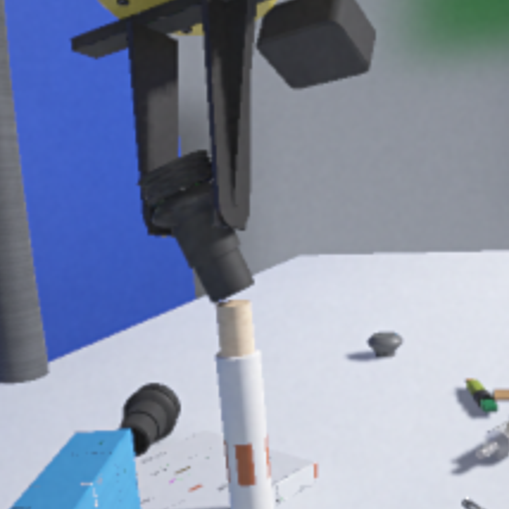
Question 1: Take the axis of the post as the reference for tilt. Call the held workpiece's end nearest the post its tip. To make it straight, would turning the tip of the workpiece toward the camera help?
No
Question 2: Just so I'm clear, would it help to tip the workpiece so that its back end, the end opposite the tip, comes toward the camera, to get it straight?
Yes
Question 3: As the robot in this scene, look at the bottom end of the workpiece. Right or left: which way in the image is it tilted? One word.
right
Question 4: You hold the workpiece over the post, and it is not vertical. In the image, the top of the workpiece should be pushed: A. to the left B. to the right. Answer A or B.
B
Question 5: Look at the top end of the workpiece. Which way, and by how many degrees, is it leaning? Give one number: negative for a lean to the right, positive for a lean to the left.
+21°
